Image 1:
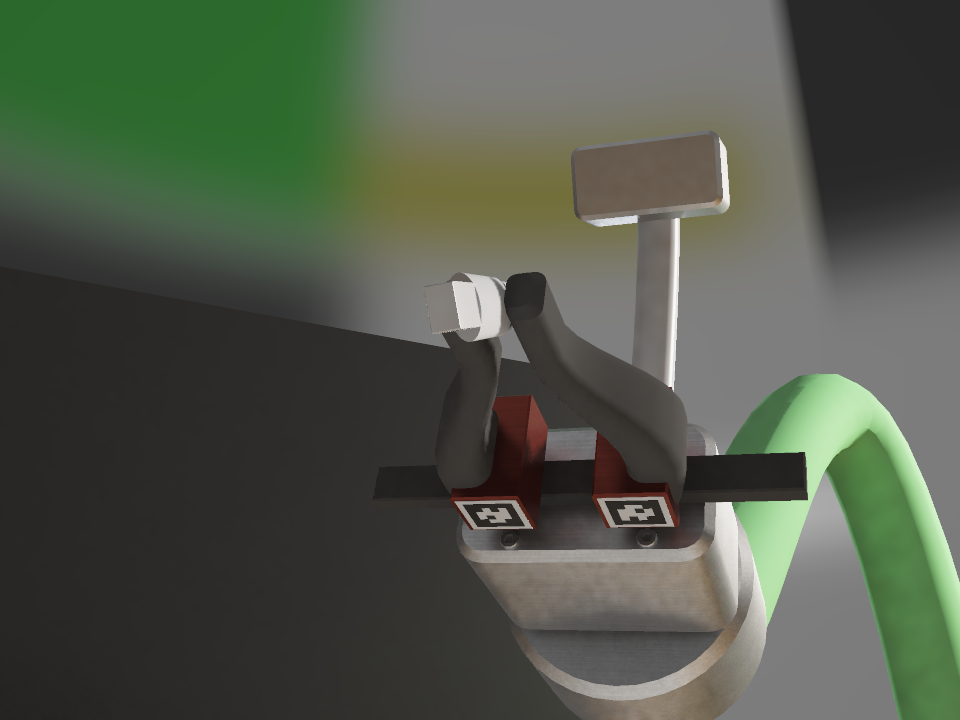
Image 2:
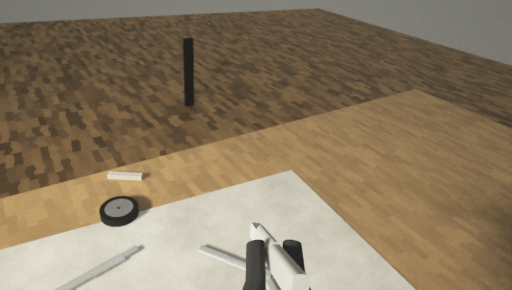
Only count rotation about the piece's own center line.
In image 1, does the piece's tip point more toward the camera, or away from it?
Toward
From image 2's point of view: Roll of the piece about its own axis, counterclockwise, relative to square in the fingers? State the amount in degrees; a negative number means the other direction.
-6
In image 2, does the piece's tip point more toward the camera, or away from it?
Away
